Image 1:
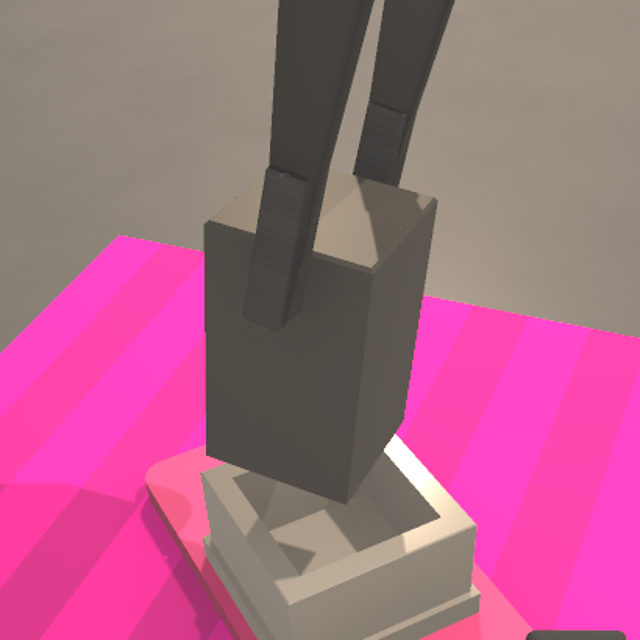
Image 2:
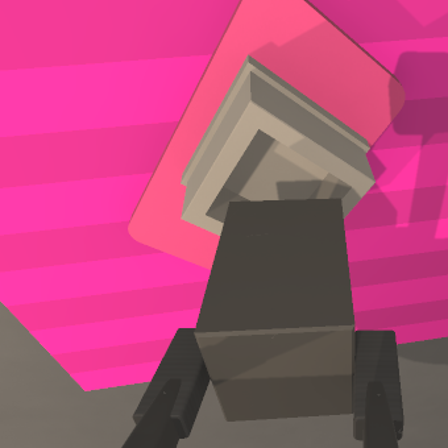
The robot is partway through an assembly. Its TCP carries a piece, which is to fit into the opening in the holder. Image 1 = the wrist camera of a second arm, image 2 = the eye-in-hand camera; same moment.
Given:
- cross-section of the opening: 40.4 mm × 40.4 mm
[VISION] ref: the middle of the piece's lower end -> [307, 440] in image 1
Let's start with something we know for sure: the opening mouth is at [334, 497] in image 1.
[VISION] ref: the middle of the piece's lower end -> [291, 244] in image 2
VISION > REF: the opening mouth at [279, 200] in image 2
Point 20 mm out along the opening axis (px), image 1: [331, 439]
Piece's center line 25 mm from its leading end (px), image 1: [314, 354]
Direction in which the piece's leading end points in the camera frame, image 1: [-0.08, 0.71, 0.70]
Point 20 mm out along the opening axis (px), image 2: [282, 233]
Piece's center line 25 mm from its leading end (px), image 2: [288, 289]
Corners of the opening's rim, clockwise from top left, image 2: [258, 128], [352, 187], [294, 256], [205, 214]
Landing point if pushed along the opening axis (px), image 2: [287, 211]
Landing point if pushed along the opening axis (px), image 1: [311, 498]
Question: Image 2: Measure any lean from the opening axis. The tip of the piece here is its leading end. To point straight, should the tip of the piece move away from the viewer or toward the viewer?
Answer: toward
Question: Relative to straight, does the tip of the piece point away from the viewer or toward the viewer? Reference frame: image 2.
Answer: away
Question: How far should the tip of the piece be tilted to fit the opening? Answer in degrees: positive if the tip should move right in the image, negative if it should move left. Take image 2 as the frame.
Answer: -5°
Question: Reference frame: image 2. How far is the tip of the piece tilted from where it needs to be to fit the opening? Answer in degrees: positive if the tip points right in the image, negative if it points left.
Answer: +5°
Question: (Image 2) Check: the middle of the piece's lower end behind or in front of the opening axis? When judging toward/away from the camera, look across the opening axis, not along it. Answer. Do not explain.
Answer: Behind
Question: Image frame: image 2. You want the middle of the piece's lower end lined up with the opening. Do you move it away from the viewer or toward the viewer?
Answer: Toward
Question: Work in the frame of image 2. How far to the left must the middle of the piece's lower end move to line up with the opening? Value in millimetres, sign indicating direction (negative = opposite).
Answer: 2.8
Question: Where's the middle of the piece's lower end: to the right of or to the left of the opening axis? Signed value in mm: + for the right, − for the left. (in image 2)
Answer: 2.8
